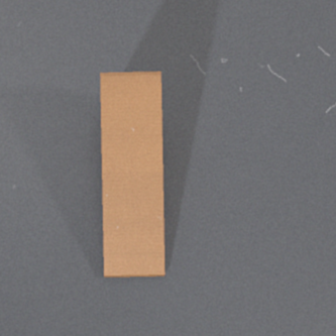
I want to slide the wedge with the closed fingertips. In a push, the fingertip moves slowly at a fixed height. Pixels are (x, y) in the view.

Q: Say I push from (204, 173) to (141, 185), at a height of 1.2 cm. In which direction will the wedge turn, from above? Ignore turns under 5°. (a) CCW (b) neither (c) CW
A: c
